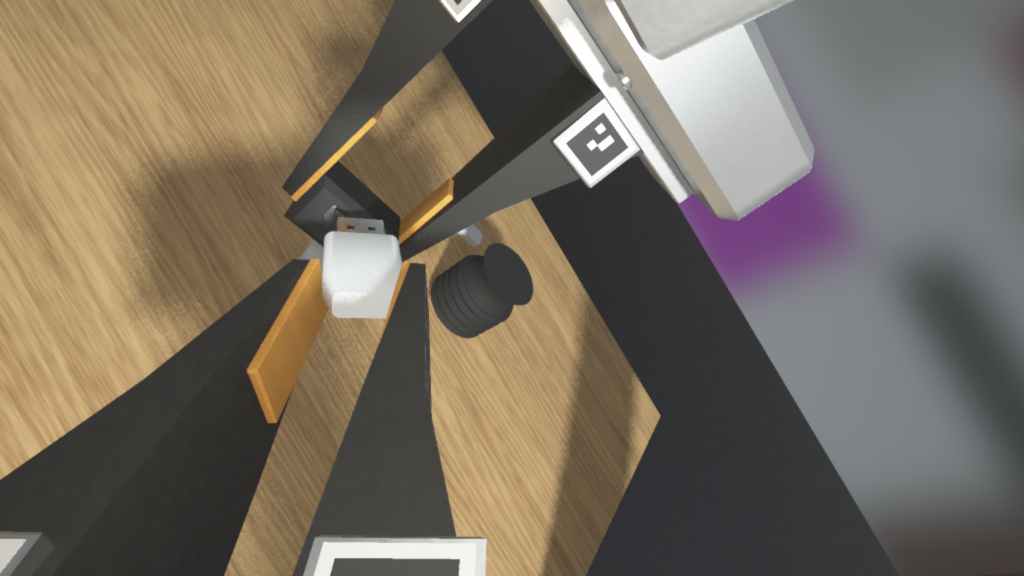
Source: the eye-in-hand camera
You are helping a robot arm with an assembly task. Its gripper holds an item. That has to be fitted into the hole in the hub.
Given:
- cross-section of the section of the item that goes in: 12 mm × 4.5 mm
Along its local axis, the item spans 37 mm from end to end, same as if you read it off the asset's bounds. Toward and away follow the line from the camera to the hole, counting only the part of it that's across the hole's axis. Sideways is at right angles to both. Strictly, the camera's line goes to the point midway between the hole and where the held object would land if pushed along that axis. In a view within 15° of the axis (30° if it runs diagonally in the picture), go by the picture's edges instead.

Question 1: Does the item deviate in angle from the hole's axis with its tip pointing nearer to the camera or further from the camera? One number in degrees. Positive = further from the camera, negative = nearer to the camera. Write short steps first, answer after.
Tip at (360, 225)
30 mm back along its center line: (364, 288)
If it were straight, that would be at (347, 274)
The difference has a component of 9.4 px further from the camera
At about 3.89 px/mm, that's 9.4 / 3.89 = 2.4 mm
Its back end leans asin(2.4 / 30) = 5° that way, so its tip points nearer to the camera
=> -5
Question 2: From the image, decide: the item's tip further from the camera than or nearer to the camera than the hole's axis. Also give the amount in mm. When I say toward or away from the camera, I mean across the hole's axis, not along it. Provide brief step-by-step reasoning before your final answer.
Tip at (360, 225), hole at (346, 225)
Gap along the axis ≈ 7.6 mm
Pushed straight in, it lands at (362, 215)
Its miss has a component of 14.4 px nearer to the camera
Scale that way ≈ 3.19 px/mm
Offset = 14.4 / 3.19 = 4.5 mm
=> nearer, 4.5 mm
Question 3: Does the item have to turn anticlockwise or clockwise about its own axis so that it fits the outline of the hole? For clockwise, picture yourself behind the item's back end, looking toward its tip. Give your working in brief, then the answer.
Across its tip, its midline runs from (337, 223) to (382, 226)
Matched to the hole, that would run from (342, 212) to (376, 238)
So it's rolled about 38° anticlockwise
=> clockwise
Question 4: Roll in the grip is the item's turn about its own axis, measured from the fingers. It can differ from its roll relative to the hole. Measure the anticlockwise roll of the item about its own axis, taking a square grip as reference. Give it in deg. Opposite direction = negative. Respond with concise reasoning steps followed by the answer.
Across its tip, its midline runs from (337, 223) to (382, 226)
Square in the fingers, that would run from (337, 227) to (382, 223)
So it's rolled about 11° clockwise
=> -11
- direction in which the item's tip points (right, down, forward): [-0.27, -0.58, 0.77]
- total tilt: 10°
